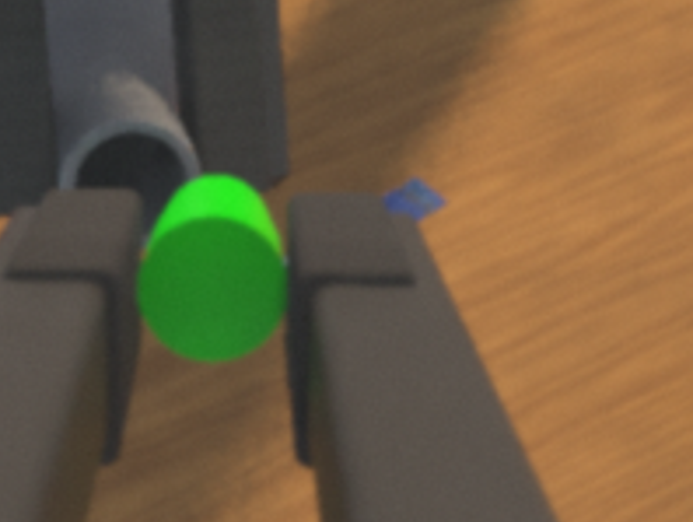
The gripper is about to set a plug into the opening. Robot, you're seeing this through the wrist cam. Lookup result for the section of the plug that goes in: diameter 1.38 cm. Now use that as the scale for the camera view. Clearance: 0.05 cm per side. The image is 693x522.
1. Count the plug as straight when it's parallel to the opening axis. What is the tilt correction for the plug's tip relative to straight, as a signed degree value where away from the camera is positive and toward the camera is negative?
-10°
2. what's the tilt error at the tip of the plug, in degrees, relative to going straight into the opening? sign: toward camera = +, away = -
-10°
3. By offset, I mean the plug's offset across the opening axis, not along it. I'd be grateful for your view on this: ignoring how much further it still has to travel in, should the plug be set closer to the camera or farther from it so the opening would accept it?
farther
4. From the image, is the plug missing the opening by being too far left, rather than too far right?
No
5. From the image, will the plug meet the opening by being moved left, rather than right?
Yes
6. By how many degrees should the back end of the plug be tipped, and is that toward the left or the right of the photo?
6°, toward the right.
